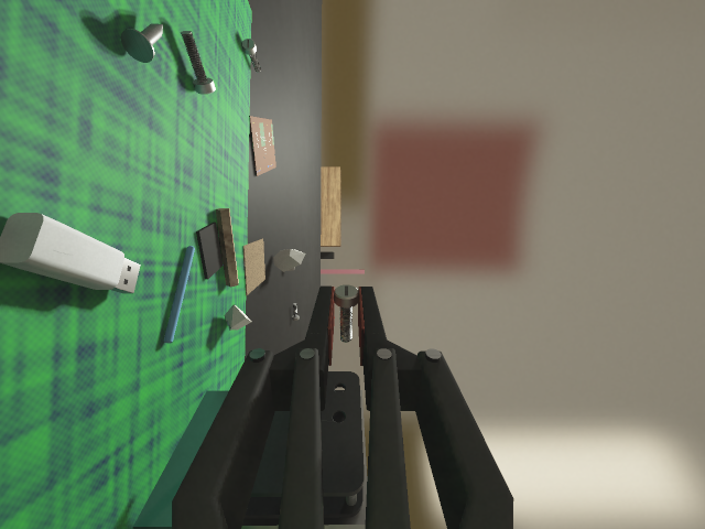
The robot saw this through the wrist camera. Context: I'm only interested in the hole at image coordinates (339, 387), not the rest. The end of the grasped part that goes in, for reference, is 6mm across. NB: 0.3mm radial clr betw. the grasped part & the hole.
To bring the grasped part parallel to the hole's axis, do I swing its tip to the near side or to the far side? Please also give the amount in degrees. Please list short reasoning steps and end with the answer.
If it were straight, the grasped part would be seen about 51° from end-on
It's seen about 47° from end-on
Its back end leans 51 - 47 = 4° to the near side, so its tip points to the far side
=> Near side, 4°
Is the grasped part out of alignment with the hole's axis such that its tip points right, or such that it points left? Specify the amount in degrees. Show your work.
Tip at (346, 338)
20 mm back along its center line: (346, 306)
If it were straight, that would be at (346, 304)
The difference has a component of 0.2 px left
At about 2.14 px/mm, that's 0.2 / 2.14 = 0.1 mm
Its back end leans asin(0.1 / 20) = 0° that way
=> 0°
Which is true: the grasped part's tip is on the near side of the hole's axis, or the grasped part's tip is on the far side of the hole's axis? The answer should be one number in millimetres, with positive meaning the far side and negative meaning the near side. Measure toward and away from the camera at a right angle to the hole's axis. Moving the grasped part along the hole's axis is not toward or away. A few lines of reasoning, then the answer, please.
Tip at (346, 338), hole at (339, 387)
Gap along the axis ≈ 43.6 mm
Pushed straight in, it lands at (345, 401)
Its miss has a component of 13.5 px to the near side
Scale that way ≈ 1.43 px/mm
Offset = 13.5 / 1.43 = 9.4 mm
=> -9.4
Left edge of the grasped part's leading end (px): (340, 338)
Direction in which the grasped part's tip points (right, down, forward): [-0.01, 0.88, 0.48]
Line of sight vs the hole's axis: 43°
